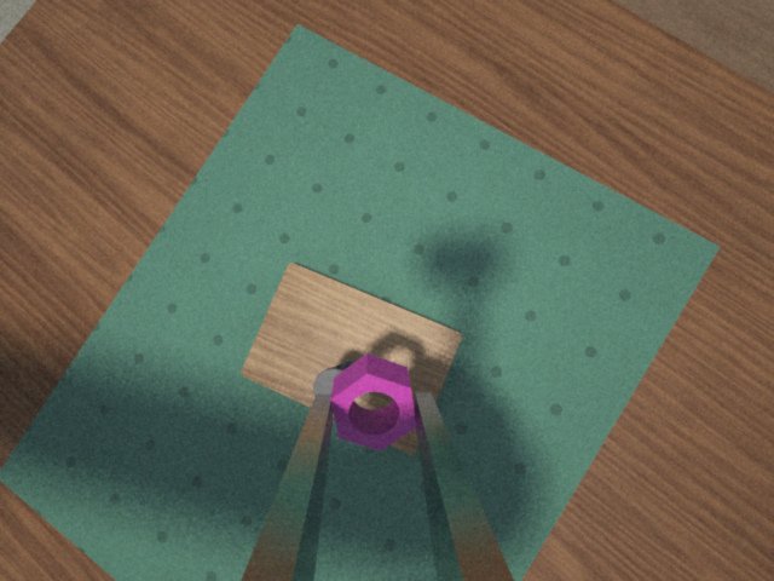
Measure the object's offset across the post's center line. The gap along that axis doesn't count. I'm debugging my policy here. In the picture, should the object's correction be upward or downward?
Downward
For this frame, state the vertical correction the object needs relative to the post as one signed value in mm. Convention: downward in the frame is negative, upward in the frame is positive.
-2 mm
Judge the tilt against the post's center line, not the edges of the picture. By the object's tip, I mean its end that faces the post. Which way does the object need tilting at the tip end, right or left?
Right
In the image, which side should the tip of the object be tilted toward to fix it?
Right
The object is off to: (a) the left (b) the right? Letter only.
b
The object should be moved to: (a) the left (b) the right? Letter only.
a
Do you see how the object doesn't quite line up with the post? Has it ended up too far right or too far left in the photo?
It's ended up too far right.
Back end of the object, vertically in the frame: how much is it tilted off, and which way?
24.7°, down
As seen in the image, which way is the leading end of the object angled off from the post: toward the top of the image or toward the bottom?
top
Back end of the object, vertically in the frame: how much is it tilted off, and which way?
24.7°, down
